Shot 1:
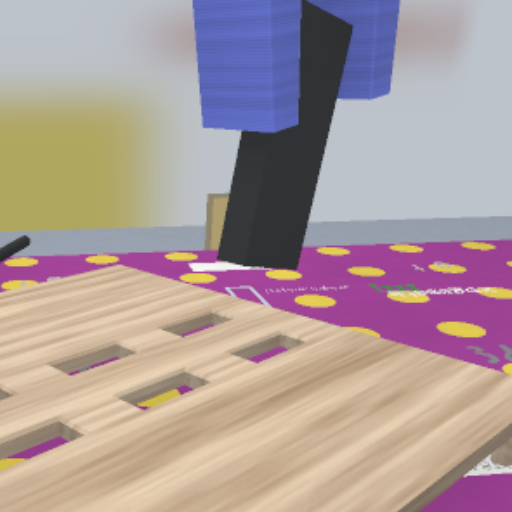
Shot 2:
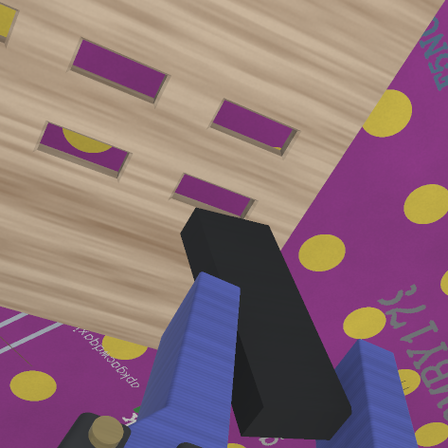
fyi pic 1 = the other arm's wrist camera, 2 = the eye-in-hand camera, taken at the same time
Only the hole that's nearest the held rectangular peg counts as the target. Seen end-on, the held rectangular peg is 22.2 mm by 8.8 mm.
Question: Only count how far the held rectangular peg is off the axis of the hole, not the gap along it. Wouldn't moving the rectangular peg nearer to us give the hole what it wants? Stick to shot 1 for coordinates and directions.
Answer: Yes

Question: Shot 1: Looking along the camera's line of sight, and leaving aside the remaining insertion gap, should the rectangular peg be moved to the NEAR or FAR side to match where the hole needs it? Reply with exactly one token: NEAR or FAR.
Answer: NEAR

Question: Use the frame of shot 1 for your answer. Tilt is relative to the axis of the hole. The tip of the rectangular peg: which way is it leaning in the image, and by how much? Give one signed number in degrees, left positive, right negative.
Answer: 7°

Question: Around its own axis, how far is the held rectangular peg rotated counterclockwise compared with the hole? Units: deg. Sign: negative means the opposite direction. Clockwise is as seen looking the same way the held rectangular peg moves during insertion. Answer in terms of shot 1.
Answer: -2

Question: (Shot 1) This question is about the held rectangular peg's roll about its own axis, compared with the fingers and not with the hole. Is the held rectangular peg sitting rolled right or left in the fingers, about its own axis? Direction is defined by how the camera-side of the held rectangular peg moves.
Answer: Left

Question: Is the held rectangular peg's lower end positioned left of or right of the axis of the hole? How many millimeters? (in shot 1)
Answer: Left, 4.8 mm

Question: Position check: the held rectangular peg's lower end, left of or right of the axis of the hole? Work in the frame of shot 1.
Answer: Left

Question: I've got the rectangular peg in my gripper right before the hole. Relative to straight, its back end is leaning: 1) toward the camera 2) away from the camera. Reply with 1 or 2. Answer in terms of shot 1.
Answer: 2

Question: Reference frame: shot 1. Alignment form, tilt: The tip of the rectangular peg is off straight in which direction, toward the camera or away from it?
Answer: The tip is off straight by 10° toward the camera.
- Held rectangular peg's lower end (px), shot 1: (257, 264)
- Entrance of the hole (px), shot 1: (269, 345)
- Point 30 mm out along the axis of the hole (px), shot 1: (280, 231)
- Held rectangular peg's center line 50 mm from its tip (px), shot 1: (303, 50)
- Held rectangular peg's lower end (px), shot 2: (225, 229)
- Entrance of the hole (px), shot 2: (213, 200)
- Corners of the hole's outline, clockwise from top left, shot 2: (184, 175), (255, 201), (241, 225), (171, 199)
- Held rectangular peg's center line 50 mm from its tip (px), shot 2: (286, 391)
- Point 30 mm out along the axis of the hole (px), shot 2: (218, 269)
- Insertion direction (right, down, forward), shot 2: [-0.12, -0.52, 0.84]
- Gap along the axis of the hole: 20.6 mm
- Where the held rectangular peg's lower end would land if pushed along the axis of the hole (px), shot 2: (221, 185)
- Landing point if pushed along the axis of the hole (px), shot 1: (251, 340)

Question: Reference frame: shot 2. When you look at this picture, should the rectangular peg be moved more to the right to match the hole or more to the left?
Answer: left

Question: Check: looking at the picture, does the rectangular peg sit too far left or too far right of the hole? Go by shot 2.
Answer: Too far right
